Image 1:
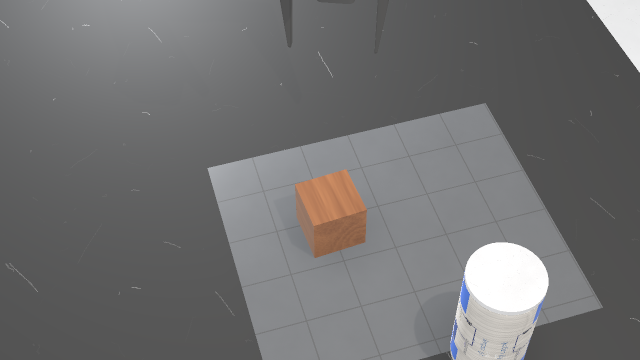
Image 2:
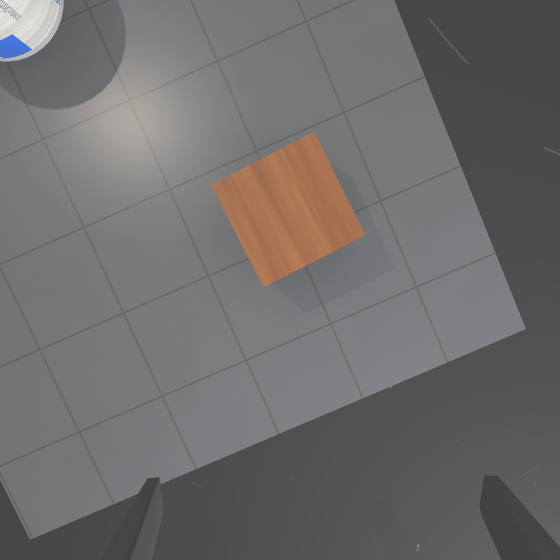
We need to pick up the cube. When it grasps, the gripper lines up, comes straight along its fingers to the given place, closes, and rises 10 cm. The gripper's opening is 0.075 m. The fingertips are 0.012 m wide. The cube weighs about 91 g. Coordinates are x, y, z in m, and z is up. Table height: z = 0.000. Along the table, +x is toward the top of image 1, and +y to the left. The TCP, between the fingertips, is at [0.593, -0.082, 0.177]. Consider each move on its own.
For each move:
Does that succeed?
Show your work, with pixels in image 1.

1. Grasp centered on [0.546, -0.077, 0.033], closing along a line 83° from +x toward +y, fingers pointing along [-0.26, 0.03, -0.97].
Open fingertips: [290, 185] and [365, 192]
Their height above the table: 0.033 m
Way in: clear.
The fingers overlap it by 0.022 m from their tips.
They meet a corner or a slope.
That's too steep for friction to hold.
Answer: No

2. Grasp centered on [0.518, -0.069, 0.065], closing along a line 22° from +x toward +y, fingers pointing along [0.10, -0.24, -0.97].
Open fingertips: [305, 163] and [335, 220]
Their height above the table: 0.065 m
Way in: clear.
Between the pads: nothing. They close 0.011 m short of it.
Answer: No

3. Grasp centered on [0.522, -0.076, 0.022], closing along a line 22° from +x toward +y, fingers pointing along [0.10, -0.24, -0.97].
Open fingertips: [312, 187] and [341, 244]
Their height above the table: 0.022 m
Way in: clear.
The fingers overlap it by 0.034 m from their tips.
Width at the pads: 0.053 m
Once gripped, the pads press on it head-on.
Weight: about 91 g
Center of mass: [330, 213]
The pads can hold that.
Answer: Yes

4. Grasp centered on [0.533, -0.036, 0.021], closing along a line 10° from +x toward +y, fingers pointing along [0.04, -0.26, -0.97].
Open fingertips: [281, 177] and [292, 237]
Their height above the table: 0.021 m
Way in: clear.
Between the pads: nothing. They close 0.004 m to the side of it.
Answer: No

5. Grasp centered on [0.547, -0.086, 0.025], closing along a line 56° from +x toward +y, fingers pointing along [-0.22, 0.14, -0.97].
Open fingertips: [306, 177] and [369, 209]
Their height above the table: 0.025 m
Way in: clear.
The fingers overlap it by 0.030 m from their tips.
They meet a corner or a slope.
That's too steep for friction to hold.
Answer: No

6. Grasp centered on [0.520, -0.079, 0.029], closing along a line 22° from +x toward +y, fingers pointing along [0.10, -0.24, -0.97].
Open fingertips: [316, 184] and [346, 241]
Their height above the table: 0.029 m
Way in: clear.
The fingers overlap it by 0.026 m from their tips.
Width at the pads: 0.053 m
Once gripped, the pads press on it head-on.
Weight: about 91 g
Center of mass: [330, 213]
The pads can hold that.
Answer: Yes
